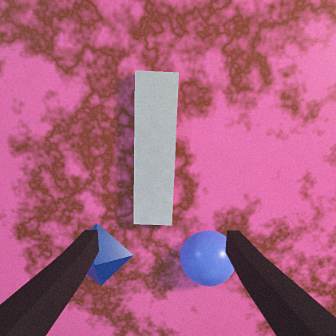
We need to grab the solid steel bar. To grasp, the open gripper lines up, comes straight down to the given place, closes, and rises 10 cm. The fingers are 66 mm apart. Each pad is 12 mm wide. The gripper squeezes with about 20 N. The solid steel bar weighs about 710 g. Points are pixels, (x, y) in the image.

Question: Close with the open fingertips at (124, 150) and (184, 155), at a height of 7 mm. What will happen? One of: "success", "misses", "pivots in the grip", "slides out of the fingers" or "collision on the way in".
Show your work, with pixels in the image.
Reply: Way in: clear.
The fingers overlap it by 5 mm from their tips.
Width at the pads: 44 mm
Once gripped, the pads press on it head-on.
Weight: about 710 g
Center of mass: (154, 152), 1 mm horizontally from the middle of where it's gripped
The pads can hold that.
Answer: success
